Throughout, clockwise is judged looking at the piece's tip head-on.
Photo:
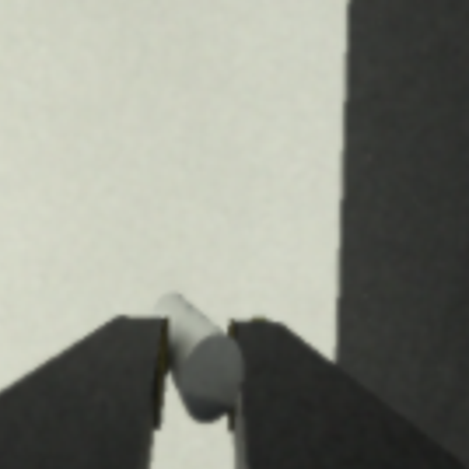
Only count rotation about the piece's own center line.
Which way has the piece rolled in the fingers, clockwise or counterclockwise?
counterclockwise
